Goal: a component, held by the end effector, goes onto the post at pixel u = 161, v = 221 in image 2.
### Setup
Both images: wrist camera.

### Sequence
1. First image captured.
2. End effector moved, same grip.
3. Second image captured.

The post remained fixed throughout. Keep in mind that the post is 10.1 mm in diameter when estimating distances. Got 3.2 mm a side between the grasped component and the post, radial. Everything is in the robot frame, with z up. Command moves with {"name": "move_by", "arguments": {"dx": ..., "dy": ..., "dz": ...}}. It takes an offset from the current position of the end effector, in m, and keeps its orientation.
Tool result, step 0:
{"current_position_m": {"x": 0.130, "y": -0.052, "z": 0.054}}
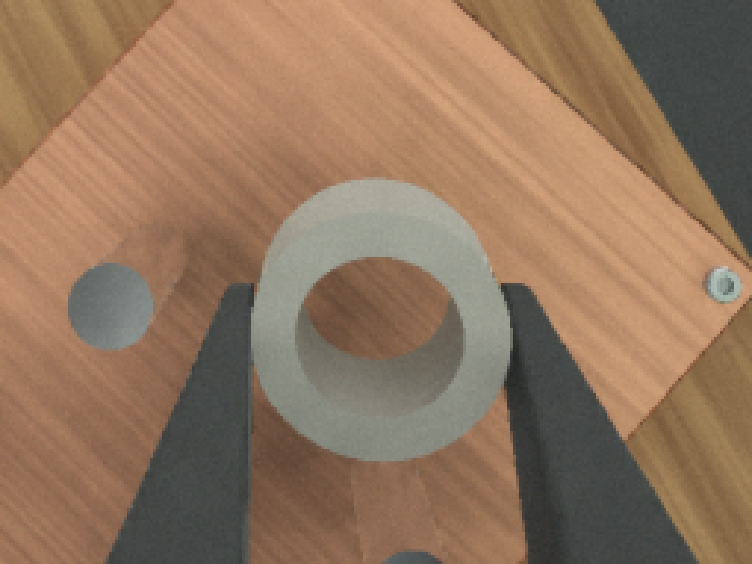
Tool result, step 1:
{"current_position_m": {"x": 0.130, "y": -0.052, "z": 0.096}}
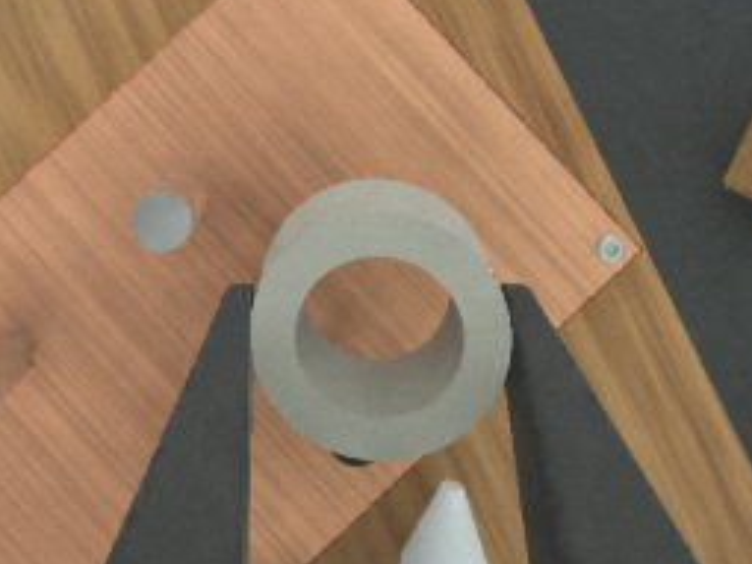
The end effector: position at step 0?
{"x": 0.130, "y": -0.052, "z": 0.054}
